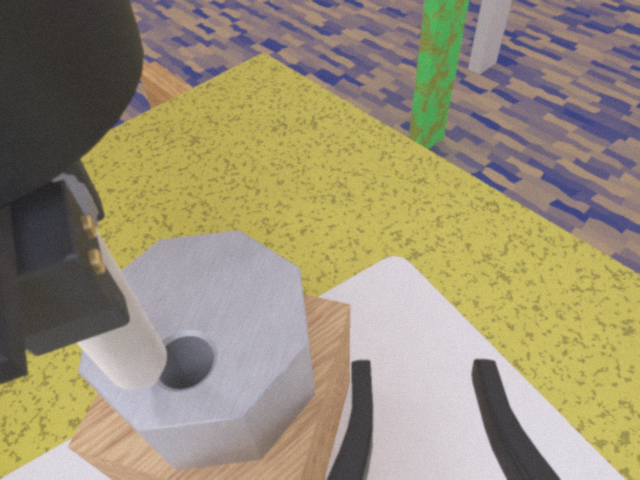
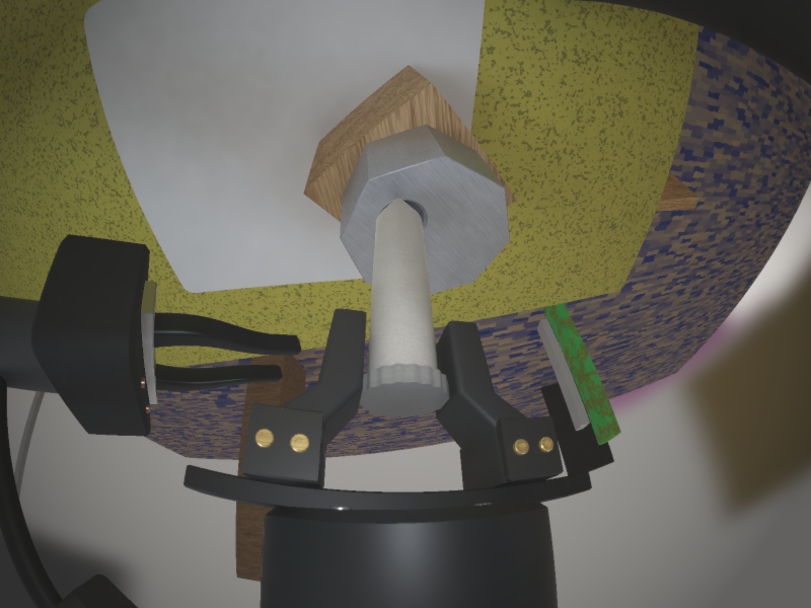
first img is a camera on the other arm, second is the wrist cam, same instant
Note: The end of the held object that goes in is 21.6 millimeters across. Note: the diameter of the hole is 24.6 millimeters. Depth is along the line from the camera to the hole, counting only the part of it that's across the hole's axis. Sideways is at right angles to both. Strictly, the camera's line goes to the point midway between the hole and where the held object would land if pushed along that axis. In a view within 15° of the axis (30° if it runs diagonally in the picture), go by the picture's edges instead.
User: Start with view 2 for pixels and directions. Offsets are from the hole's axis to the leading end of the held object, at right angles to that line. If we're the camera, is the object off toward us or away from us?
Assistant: toward us
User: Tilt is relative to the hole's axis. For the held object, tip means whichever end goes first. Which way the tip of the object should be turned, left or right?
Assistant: It should be turned to the left.
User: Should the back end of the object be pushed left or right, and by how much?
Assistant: Right, 5°
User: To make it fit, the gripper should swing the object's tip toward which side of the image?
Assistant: Left
